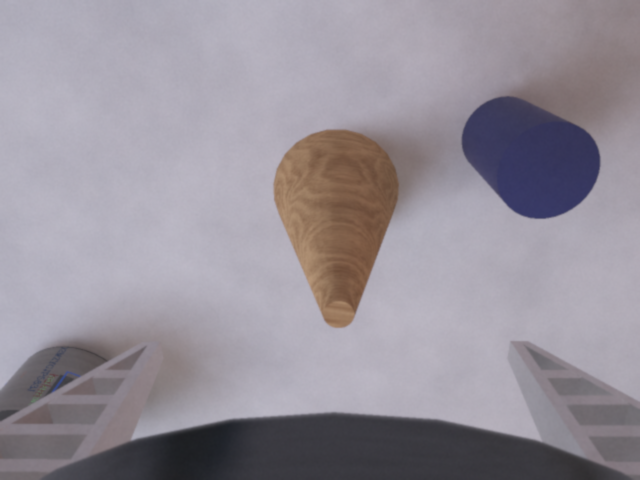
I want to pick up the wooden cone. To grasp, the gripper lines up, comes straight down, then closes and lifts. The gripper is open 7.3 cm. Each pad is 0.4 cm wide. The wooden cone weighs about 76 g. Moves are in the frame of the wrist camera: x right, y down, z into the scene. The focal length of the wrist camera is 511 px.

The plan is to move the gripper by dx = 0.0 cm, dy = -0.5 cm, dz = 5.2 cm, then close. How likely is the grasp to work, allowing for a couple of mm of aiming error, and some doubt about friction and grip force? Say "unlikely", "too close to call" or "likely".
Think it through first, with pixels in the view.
Open fingertips: [213, 299] and [447, 298]
Their height above the table: 9.9 cm
Way in: clear.
The fingers overlap it by 1.1 cm from their tips.
Width at the pads: 1.4 cm
Once gripped, the pads press on it about 15° from head-on.
Weight: about 76 g
Center of mass: [336, 216], 0.1 cm horizontally from the middle of where it's gripped
The pads can hold that.
Answer: likely

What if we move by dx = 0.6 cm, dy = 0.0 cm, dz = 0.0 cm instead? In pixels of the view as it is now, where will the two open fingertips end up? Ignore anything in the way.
[189, 350] and [536, 349]

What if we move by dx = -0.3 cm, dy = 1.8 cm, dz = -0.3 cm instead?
[144, 438] and [501, 439]

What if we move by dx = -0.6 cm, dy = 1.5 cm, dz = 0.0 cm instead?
[133, 421] and [479, 422]

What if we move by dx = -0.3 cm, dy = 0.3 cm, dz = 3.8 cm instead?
[191, 332] and [447, 332]
